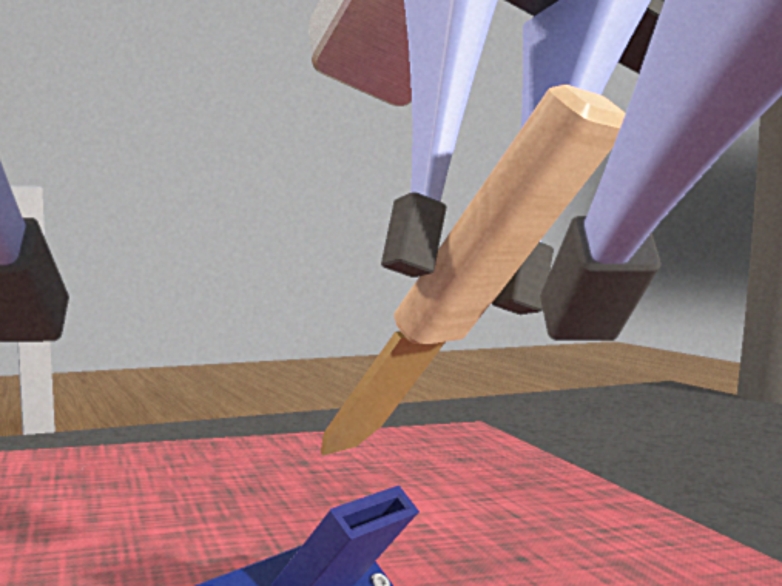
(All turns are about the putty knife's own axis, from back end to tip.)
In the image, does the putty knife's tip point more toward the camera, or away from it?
away
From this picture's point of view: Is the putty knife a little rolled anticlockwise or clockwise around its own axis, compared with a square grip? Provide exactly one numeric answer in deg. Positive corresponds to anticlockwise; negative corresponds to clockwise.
28
